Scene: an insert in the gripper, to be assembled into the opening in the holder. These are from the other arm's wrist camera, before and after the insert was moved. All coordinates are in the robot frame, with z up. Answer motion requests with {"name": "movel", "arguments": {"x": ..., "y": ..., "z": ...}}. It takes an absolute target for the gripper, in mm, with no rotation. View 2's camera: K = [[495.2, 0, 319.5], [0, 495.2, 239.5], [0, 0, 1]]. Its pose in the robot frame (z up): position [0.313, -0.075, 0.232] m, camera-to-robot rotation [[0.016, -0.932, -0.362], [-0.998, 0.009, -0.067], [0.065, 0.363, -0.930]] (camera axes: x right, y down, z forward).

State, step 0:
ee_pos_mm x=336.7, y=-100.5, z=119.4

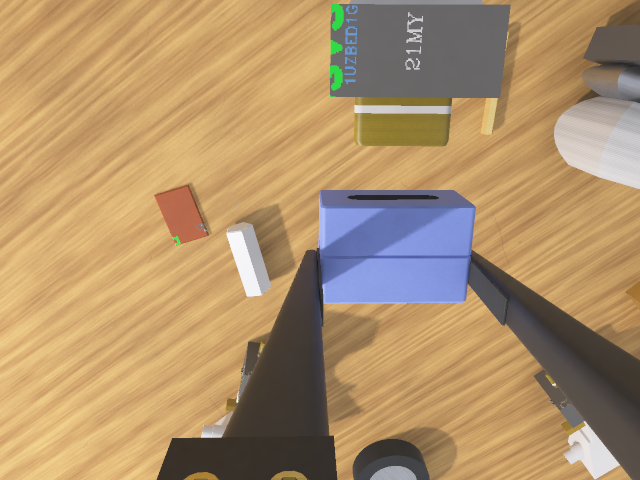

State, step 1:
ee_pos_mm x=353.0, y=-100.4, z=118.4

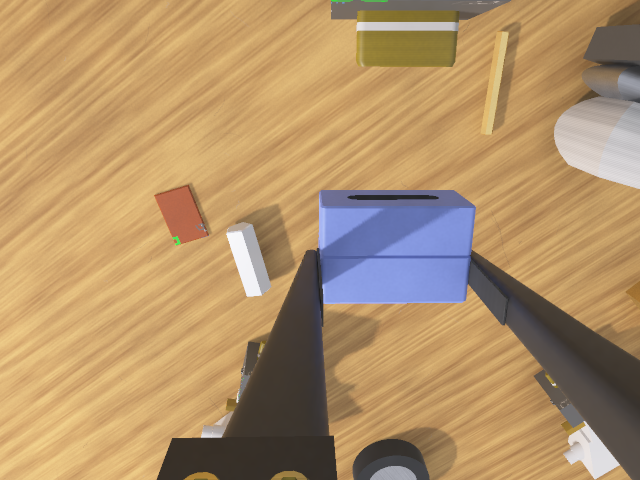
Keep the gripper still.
{"name": "movel", "arguments": {"x": 353.0, "y": -100.4, "z": 118.4}}
